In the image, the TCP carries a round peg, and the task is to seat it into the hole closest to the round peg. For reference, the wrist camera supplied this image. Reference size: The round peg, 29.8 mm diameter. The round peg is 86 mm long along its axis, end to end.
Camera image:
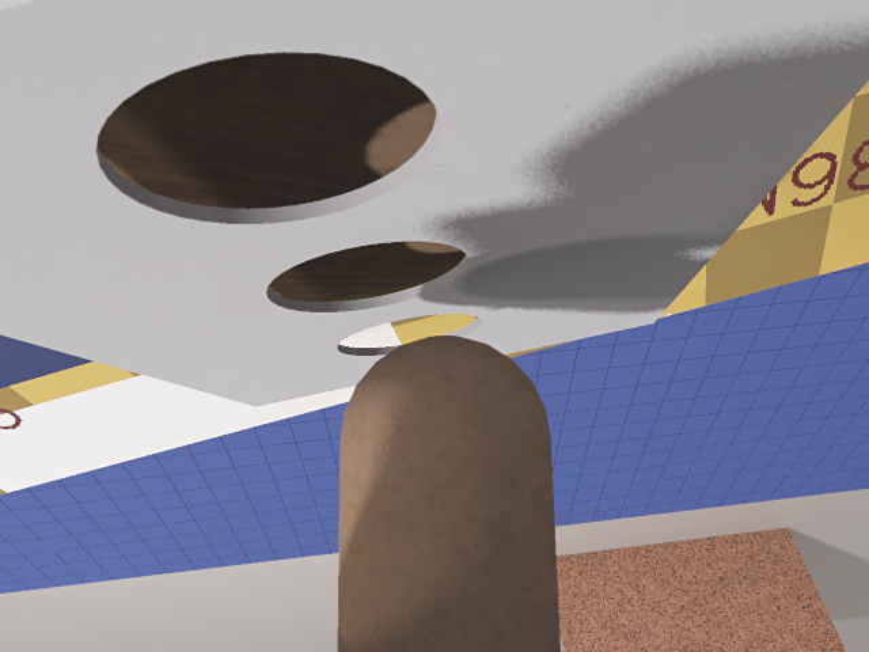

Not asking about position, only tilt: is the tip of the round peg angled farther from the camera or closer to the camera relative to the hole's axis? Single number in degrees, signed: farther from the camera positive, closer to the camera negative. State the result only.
-2
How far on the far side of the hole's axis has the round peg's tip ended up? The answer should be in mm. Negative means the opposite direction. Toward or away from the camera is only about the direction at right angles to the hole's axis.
1
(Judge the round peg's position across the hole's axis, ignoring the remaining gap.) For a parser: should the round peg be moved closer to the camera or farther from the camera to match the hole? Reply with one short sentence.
It should be moved closer to the camera.
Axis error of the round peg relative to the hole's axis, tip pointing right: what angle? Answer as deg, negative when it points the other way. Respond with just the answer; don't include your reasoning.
10
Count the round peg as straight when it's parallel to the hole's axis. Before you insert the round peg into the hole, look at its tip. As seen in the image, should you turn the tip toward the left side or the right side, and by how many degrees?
The left side, 10 degrees
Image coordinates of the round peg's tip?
(443, 339)
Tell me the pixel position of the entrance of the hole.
(369, 281)
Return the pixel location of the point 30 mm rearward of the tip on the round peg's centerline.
(447, 552)
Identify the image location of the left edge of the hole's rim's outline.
(269, 299)
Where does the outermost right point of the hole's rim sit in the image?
(468, 262)
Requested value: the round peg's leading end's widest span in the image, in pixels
40 px
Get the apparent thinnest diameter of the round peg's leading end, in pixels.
7 px
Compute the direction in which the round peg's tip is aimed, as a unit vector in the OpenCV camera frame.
[-0.01, -0.98, 0.20]
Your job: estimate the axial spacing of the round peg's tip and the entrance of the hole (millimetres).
10 mm
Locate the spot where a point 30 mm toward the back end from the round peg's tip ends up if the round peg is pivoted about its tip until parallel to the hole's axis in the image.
(485, 548)
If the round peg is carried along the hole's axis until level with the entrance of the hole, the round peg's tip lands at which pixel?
(430, 272)
